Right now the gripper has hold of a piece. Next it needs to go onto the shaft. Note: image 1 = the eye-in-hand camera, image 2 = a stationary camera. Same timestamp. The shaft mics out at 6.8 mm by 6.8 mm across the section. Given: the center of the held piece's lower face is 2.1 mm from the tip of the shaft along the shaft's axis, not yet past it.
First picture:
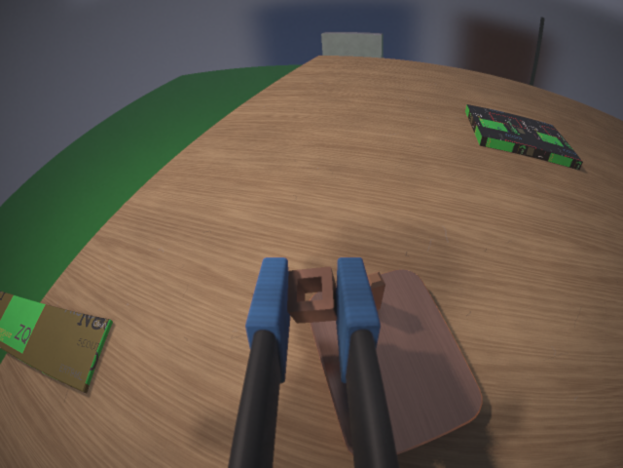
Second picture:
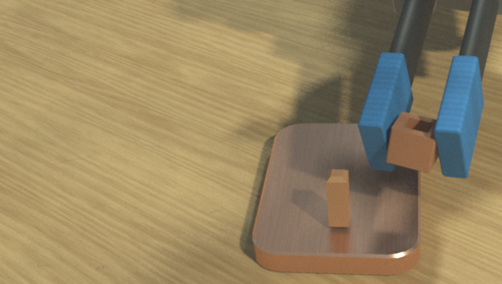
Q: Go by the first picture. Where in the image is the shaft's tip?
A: (374, 277)

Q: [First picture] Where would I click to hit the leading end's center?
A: (316, 302)

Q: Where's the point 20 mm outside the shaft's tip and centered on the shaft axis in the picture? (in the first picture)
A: (379, 242)

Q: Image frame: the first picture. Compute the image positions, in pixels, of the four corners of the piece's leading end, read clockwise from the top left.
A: (296, 286), (335, 282), (338, 320), (295, 323)

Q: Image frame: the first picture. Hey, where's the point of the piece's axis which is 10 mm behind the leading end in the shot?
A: (310, 291)

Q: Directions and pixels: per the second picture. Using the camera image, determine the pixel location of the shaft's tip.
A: (337, 172)

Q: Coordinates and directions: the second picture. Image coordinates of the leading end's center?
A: (412, 158)

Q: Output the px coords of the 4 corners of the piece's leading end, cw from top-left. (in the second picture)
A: (396, 144), (439, 155), (429, 174), (385, 162)

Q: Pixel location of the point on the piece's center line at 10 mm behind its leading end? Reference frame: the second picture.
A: (417, 131)

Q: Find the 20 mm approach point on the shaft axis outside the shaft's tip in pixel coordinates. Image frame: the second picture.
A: (334, 122)

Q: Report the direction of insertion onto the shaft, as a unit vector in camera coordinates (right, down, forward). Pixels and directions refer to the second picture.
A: [0.10, 0.82, 0.56]

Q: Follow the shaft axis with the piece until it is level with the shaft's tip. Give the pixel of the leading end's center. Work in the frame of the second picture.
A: (412, 164)

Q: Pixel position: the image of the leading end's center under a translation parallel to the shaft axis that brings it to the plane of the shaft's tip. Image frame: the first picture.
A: (316, 305)

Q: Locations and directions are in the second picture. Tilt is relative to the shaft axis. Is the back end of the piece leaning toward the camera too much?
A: No

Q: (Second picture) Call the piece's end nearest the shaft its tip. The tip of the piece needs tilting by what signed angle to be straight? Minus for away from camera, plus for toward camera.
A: -8°

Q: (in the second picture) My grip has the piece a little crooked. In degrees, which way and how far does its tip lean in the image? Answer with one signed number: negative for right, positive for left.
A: 9°

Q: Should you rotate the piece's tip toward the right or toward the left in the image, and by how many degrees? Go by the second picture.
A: Toward the right, 9°

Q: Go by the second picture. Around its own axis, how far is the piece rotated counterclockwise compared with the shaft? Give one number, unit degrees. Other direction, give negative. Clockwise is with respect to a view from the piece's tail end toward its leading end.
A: -14

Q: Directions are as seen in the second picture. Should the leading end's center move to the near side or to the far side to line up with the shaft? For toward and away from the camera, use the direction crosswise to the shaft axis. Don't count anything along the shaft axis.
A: near side

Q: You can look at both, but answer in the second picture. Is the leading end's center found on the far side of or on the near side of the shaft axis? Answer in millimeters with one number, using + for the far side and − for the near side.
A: 4.1
